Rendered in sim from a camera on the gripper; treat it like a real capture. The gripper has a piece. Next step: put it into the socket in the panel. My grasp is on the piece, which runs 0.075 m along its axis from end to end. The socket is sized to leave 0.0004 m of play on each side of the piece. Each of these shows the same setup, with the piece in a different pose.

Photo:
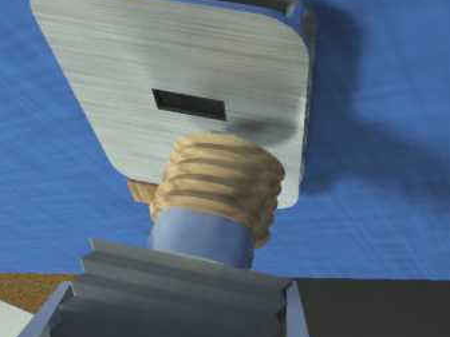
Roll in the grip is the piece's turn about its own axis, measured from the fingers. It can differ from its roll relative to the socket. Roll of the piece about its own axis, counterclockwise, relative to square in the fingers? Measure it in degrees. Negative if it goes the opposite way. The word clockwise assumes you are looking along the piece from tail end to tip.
-1
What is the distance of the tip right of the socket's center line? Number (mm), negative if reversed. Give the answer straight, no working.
+17
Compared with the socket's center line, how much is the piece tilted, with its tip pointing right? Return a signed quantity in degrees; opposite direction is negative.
0
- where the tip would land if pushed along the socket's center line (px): (238, 132)

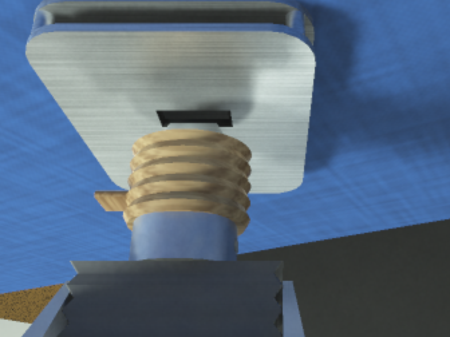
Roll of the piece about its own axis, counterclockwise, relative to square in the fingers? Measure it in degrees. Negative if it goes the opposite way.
0
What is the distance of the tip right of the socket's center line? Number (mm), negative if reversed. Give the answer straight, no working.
0
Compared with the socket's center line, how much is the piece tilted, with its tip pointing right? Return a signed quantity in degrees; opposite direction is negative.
0
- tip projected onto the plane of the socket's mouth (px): (195, 119)

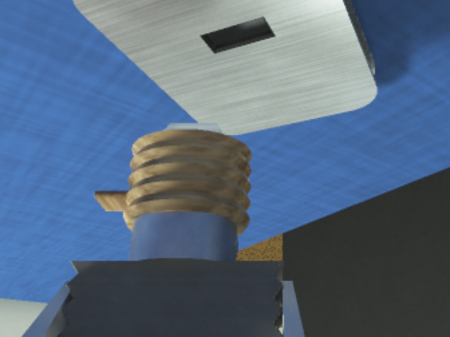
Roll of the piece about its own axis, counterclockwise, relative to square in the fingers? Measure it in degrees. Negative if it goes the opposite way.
0
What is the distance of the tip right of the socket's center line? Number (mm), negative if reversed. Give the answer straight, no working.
-12
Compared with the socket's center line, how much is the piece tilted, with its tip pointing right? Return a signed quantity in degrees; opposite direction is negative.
0
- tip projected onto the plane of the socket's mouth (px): (200, 47)

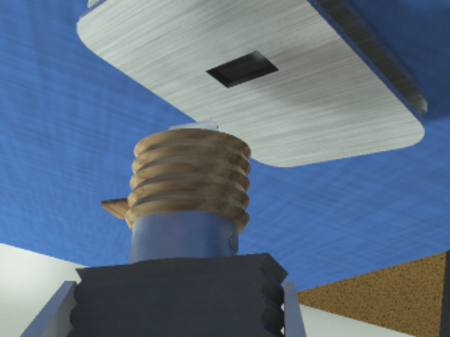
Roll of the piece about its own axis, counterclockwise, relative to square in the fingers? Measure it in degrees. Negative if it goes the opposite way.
+15
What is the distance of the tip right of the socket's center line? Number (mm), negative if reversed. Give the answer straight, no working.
-9
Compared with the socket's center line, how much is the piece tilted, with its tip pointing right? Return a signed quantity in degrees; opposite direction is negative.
-11
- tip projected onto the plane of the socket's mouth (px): (208, 83)

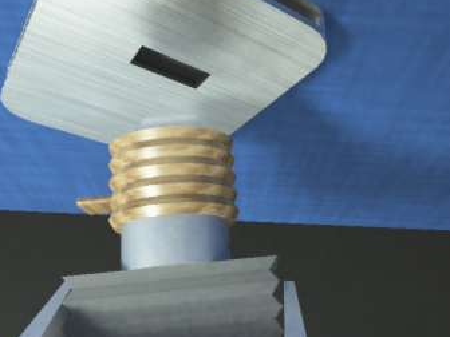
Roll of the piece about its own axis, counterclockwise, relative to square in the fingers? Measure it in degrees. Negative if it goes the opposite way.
0
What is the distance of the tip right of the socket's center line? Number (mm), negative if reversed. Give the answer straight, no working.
+2
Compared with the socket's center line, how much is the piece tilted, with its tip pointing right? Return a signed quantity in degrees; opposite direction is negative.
-7
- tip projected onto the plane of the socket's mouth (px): (175, 72)

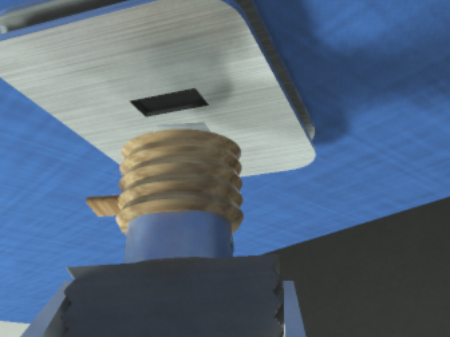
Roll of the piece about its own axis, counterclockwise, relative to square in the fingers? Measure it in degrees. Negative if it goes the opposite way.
0
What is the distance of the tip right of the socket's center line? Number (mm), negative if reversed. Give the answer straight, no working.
+5
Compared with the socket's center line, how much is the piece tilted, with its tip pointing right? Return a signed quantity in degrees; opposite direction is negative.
-3
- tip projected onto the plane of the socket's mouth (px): (184, 106)

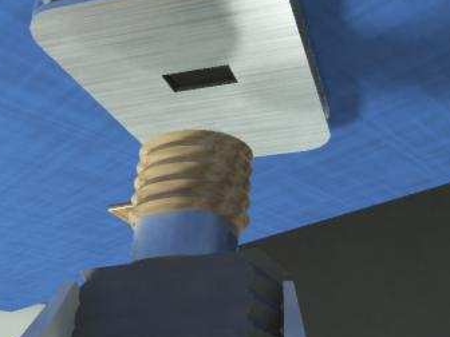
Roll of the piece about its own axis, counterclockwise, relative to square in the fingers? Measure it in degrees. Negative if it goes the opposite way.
+23
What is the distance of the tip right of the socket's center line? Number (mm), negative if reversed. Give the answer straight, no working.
+1
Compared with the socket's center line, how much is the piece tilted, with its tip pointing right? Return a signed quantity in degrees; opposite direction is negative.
+2
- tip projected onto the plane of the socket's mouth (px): (202, 82)

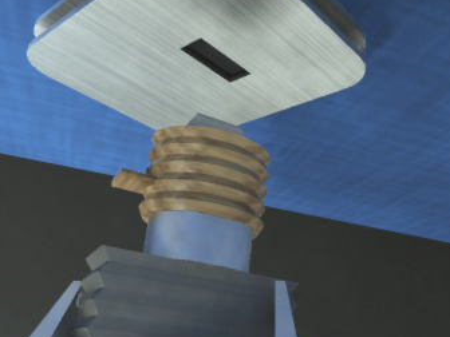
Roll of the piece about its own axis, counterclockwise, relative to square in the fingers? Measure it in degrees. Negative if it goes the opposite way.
-30
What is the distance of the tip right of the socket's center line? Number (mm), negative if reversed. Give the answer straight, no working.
+3
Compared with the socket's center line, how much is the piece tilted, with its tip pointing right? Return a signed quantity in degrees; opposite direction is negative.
0
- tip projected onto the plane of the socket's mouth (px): (224, 60)
